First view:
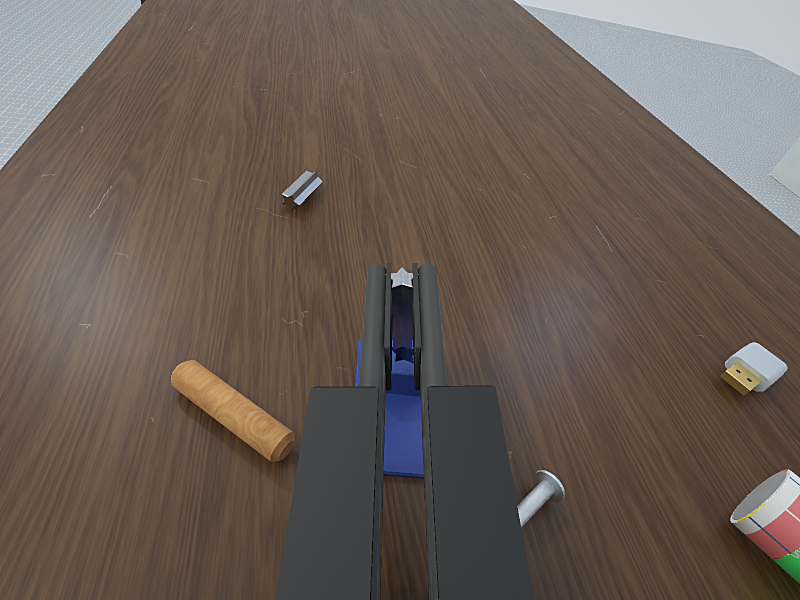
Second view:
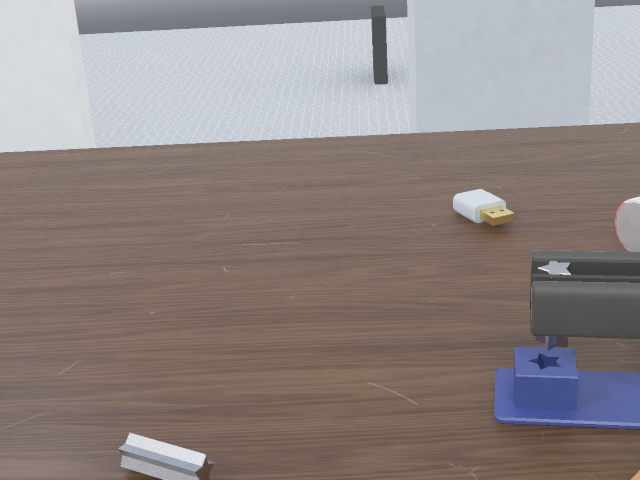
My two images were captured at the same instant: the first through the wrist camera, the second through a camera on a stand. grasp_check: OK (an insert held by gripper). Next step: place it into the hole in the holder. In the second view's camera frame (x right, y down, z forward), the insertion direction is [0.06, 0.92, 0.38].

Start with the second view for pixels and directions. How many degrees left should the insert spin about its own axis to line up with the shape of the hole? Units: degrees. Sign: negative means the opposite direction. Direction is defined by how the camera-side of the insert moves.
-0.9

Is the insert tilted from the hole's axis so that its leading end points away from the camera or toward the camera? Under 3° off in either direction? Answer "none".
away

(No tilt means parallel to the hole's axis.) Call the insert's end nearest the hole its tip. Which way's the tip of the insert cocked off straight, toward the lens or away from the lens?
Away

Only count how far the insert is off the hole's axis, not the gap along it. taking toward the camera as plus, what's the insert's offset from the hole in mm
+2 mm
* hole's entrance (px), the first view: (404, 352)
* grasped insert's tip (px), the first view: (402, 340)
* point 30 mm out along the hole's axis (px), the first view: (422, 293)
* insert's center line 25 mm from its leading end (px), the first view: (402, 286)
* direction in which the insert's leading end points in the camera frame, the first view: [0.01, 0.73, 0.69]
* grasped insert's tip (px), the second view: (552, 341)
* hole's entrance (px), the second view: (545, 361)
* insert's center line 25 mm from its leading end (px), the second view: (555, 278)
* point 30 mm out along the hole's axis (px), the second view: (548, 277)
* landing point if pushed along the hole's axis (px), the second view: (551, 365)
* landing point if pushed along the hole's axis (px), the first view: (397, 356)

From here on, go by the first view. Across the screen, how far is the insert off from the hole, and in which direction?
2 mm to the left

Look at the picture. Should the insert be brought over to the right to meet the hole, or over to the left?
right
